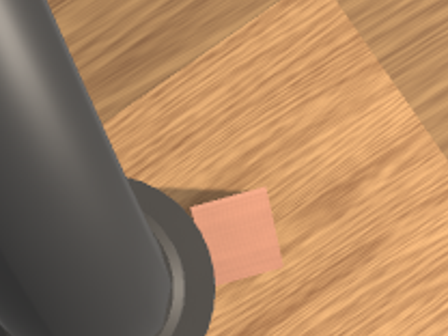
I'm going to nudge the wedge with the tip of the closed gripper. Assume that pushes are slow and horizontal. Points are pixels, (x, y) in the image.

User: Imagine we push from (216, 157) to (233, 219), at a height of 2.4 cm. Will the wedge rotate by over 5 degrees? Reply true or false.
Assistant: false

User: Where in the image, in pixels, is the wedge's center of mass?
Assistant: (234, 227)

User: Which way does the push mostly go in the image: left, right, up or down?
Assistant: down
